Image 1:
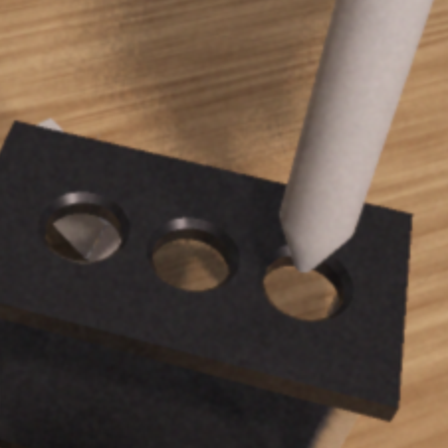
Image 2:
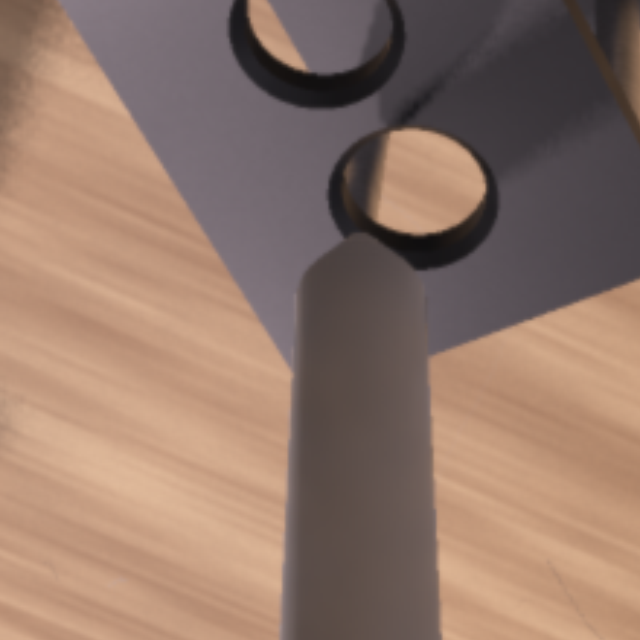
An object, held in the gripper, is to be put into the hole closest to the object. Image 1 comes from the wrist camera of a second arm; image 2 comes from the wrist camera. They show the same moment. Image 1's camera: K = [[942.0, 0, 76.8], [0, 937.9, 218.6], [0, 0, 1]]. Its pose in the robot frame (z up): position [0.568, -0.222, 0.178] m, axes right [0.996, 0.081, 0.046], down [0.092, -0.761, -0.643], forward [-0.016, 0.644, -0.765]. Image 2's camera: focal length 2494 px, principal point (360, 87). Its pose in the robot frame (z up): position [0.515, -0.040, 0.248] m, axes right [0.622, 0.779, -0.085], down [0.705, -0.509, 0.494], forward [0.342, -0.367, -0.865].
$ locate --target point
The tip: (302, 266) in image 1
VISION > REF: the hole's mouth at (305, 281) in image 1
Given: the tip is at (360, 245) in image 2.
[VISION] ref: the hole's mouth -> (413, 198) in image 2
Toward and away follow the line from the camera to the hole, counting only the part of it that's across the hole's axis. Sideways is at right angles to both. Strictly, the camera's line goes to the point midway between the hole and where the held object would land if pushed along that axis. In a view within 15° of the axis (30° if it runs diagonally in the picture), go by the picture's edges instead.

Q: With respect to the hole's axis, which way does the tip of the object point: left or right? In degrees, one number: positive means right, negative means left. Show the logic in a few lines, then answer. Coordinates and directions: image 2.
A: Tip at (360, 245)
50 mm back along its center line: (360, 581)
If it were straight, that would be at (302, 624)
The difference has a component of 51.8 px right
At about 13.87 px/mm, that's 51.8 / 13.87 = 3.7 mm
Its rear end leans asin(3.7 / 50) = 4° that way, so its tip points left
=> -4
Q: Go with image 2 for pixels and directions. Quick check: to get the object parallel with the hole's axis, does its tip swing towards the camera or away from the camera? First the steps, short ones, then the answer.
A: If it were straight, the object would be seen about 34° from end-on
It's seen about 29° from end-on
Its rear end leans 34 - 29 = 5° towards the camera, so its tip points away from the camera
=> towards
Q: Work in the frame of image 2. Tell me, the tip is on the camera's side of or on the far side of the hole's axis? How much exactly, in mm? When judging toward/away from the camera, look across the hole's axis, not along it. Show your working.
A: Image 2: tip at (360, 245), hole at (413, 198)
Image 1: tip at (302, 266), hole at (305, 281)
Let g be the gap along the axis, d the offset away from image 2's camera, and s the offset to the right in image 2
s ≈ -4.2 mm
In image 2 it looks 4.8 mm out along the axis: 0.54 g + 0.84 d + 0.01 s = 4.8
In image 1 it looks 2.2 mm out along the axis: 0.63 g - 0.32 d + 0.7 s = 2.2
Solving: g = 8.4 mm, d = 0.4 mm
=> 0.4 mm to the far side
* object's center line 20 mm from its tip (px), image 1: (331, 170)
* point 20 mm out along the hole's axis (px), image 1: (336, 203)
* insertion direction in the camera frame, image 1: [-0.05, 0.64, 0.76]
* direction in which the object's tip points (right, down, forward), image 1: [-0.04, 0.73, 0.68]
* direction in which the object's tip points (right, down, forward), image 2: [0.00, -0.42, 0.91]
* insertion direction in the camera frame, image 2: [0.08, -0.49, 0.87]
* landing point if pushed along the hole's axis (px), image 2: (368, 196)
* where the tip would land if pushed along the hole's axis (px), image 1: (291, 296)
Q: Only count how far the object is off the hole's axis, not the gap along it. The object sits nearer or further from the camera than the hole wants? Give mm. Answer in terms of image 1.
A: Nearer, 4.0 mm.
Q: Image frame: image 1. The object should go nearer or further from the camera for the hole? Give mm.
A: Further, 4.0 mm.
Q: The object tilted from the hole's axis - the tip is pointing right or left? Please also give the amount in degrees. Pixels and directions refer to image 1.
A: 3 degrees right
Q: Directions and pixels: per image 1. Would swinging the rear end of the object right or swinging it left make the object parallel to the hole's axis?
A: right
